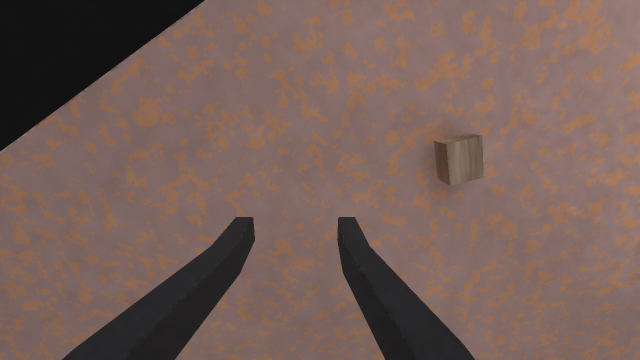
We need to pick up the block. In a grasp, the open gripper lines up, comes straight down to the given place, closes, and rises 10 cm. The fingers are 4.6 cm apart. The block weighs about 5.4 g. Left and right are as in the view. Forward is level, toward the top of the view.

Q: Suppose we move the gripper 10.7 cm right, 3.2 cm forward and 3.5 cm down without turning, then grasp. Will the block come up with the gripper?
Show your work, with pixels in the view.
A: Open fingertips: [426, 156] and [494, 157]
Their height above the table: 0.5 cm
Way in: clear.
The fingers overlap it by 1.0 cm from their tips.
Width at the pads: 2.4 cm
Once gripped, the pads press on it head-on.
Weight: about 5.4 g
Center of mass: [458, 158], 0.1 cm horizontally from the middle of where it's gripped
The pads can hold that.
Answer: Yes
